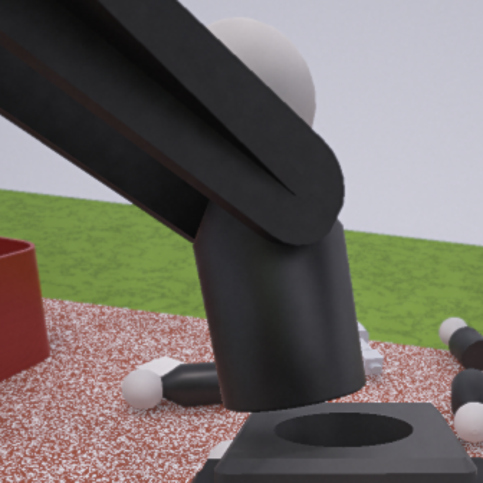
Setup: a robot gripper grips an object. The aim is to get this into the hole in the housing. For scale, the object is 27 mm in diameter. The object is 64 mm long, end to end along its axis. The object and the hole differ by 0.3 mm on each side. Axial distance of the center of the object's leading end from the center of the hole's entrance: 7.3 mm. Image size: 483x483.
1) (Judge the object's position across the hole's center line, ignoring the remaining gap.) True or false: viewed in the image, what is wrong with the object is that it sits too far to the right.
False
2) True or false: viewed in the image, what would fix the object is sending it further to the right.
True
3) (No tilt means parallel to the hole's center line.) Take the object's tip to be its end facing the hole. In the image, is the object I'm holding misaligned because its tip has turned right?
Yes
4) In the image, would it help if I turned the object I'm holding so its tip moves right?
No
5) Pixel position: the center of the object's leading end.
(296, 395)
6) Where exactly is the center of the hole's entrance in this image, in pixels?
(343, 428)
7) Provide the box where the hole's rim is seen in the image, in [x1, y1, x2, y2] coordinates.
[273, 412, 413, 447]
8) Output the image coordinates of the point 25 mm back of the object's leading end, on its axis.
(273, 260)
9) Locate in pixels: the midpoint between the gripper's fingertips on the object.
(284, 224)
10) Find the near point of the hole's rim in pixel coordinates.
(346, 447)
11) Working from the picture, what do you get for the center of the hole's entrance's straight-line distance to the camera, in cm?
12.5 cm
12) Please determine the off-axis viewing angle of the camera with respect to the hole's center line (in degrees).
76
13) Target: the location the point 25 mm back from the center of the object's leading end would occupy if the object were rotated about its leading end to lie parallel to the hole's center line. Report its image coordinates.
(293, 259)
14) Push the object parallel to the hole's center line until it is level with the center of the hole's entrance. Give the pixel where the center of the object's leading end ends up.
(296, 432)
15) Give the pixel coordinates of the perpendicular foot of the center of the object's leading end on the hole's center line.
(343, 391)
